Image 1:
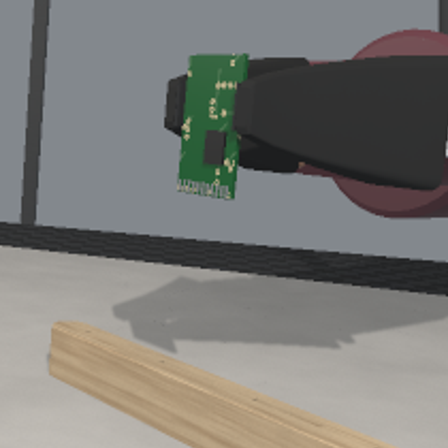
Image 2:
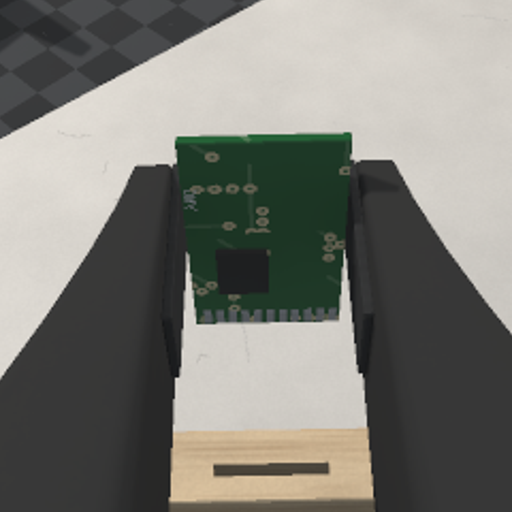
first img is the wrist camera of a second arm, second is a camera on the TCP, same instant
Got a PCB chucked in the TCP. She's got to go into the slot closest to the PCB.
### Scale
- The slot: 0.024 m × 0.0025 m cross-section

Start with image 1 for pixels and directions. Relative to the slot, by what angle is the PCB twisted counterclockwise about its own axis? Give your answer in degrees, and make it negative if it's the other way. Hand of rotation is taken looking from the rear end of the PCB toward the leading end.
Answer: 0

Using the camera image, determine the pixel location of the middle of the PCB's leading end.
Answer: [204, 195]

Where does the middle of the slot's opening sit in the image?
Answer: [186, 371]

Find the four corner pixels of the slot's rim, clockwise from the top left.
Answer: [158, 361], [164, 360], [216, 381], [211, 382]

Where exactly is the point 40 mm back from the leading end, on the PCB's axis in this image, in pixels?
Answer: [217, 64]

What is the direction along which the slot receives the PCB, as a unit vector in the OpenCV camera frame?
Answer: [-0.07, 0.99, 0.15]

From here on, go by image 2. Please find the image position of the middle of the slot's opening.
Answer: [271, 469]

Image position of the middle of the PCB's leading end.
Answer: [267, 319]

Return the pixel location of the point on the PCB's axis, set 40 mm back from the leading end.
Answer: [263, 152]

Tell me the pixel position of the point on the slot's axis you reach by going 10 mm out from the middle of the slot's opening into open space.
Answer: [270, 447]

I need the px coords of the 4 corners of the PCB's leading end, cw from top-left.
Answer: [197, 316], [338, 313], [338, 321], [196, 324]

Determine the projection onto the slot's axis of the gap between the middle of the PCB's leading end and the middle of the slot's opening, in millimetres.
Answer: 57 mm

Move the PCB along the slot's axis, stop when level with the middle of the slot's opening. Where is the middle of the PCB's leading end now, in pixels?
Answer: [271, 471]

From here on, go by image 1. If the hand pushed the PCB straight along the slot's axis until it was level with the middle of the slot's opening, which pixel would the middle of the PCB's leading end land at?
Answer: [187, 371]
